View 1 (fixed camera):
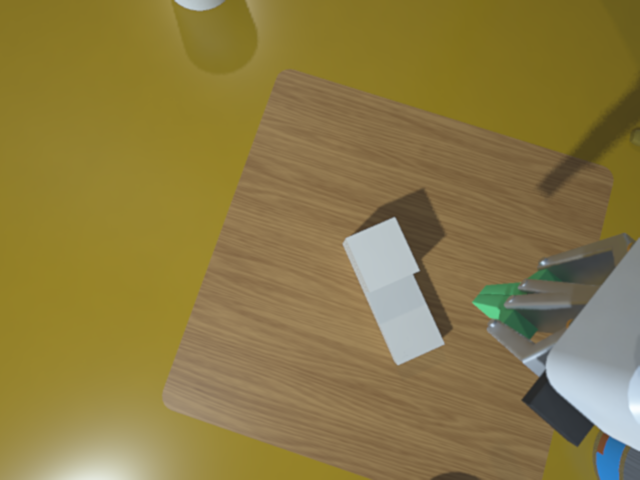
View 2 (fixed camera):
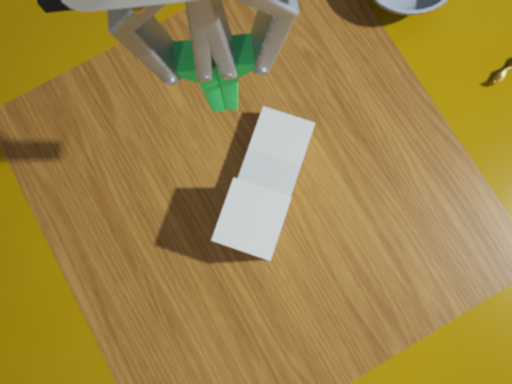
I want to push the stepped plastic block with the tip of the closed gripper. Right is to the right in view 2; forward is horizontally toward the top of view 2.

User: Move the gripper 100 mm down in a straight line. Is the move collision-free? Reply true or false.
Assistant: true
